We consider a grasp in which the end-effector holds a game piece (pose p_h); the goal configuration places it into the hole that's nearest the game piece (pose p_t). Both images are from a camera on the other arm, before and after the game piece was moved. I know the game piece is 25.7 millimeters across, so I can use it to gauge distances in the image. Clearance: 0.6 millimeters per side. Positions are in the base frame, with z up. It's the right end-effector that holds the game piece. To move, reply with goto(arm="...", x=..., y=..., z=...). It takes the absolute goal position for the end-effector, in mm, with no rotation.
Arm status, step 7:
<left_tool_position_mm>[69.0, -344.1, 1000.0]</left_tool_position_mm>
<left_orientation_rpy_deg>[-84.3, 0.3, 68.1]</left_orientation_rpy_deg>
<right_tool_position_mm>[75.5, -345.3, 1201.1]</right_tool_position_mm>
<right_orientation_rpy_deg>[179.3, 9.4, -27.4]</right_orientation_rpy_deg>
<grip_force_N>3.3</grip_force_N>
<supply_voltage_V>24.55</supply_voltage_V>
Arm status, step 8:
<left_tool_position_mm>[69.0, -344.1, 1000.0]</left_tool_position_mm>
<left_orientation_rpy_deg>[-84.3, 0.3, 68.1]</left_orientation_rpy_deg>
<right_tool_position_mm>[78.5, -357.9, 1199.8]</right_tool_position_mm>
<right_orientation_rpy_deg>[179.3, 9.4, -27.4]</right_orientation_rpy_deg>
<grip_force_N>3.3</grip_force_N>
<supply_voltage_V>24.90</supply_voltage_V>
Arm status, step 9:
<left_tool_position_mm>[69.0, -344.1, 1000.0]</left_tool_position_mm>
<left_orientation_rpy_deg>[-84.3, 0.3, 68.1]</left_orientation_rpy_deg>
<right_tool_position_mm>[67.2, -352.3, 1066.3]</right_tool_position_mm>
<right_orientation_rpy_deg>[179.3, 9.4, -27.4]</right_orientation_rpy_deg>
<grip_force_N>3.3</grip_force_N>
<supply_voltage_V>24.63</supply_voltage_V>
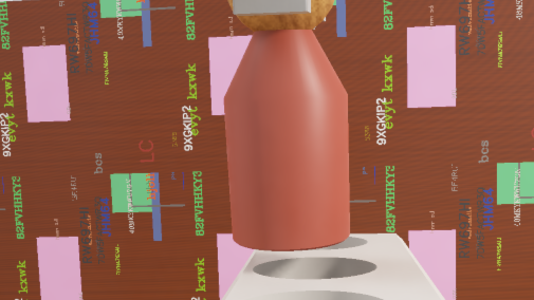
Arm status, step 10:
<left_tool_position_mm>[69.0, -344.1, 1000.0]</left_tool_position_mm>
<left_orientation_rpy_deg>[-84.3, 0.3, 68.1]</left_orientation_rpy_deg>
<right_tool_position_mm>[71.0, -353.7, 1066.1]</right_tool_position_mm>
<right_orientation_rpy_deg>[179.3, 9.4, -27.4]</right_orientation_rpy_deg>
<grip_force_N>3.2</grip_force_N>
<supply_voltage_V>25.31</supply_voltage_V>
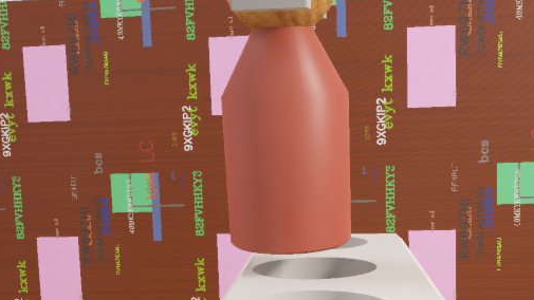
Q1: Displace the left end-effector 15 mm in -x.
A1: goto(arm="left", x=54.0, y=-344.1, z=1000.0)
